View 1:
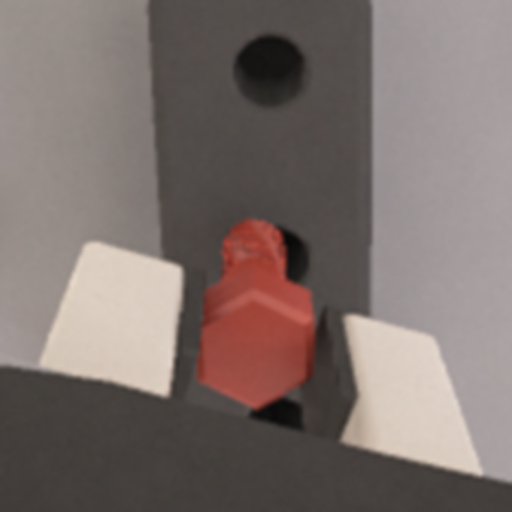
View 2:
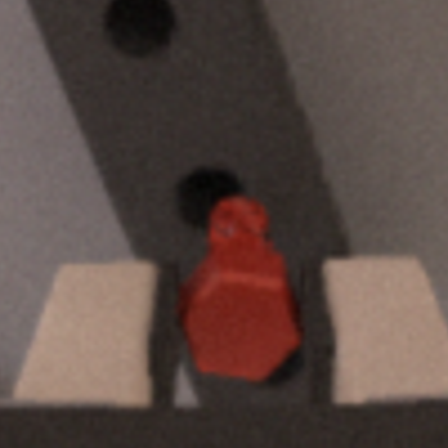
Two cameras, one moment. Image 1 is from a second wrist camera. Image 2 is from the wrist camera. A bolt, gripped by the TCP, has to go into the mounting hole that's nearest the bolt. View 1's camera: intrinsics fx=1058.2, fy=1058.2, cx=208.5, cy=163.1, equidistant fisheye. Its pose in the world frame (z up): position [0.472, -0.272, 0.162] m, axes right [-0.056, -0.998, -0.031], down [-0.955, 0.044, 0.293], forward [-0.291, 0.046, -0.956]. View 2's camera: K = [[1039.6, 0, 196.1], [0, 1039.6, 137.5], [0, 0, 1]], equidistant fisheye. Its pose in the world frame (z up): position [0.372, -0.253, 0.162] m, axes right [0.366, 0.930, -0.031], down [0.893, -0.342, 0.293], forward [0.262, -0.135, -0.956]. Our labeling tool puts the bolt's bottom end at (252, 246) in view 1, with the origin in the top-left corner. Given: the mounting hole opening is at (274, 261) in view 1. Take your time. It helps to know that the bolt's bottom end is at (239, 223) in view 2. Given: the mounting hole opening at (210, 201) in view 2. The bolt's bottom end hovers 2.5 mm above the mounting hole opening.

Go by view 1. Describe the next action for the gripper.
Shift the bolt 2.8 mm to the right and 3.4 mm further from the camera. Then push it straight in.
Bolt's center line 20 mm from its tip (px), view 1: (254, 309)
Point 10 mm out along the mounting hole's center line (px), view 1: (276, 291)
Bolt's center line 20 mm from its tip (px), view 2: (240, 286)
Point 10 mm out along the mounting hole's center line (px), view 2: (209, 229)
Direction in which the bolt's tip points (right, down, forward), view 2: [0.03, -0.29, 0.96]
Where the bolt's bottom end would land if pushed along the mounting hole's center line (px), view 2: (239, 216)
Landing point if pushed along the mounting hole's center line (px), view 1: (252, 239)
